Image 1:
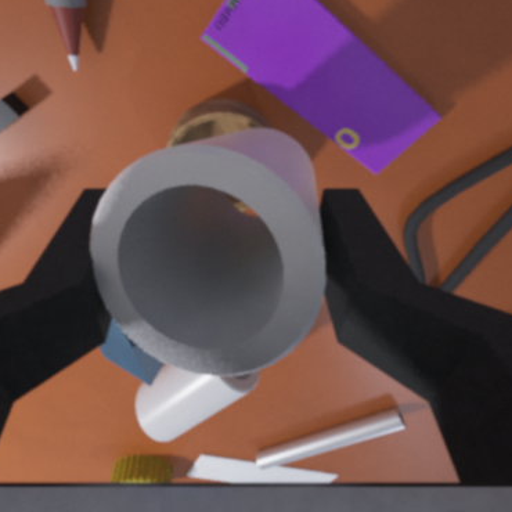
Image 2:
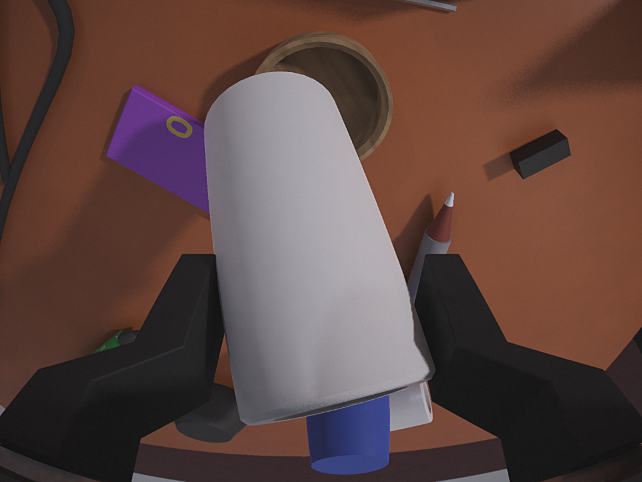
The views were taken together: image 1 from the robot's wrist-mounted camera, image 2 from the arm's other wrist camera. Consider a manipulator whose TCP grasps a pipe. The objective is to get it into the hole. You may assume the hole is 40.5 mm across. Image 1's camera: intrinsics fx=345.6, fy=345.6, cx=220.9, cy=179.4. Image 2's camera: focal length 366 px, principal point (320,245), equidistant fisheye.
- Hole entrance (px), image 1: (221,168)
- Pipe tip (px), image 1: (259,181)
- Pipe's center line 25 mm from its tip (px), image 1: (249,196)
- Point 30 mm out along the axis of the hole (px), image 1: (222,213)
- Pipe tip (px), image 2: (271,127)
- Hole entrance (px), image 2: (319,109)
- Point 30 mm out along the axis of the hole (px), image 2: (319,148)
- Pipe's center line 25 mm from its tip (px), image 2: (287,193)
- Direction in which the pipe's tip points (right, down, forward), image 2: [-0.24, -0.86, 0.46]
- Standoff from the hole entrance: 12 mm
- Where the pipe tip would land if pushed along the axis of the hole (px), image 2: (276,113)
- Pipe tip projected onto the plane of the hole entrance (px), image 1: (256,165)
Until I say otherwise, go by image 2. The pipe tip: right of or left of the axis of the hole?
Left
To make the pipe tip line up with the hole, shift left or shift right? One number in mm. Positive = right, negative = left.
14
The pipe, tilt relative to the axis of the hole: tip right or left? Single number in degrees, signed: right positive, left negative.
-17
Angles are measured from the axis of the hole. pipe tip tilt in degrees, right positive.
-17
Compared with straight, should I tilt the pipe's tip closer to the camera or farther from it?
Farther from the camera.
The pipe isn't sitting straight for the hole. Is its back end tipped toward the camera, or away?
Away
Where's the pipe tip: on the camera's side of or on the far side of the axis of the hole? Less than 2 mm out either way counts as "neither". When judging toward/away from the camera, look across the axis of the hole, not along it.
Far side
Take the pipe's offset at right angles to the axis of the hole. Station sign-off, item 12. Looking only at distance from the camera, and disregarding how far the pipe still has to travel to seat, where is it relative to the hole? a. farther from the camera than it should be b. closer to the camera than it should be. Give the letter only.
a
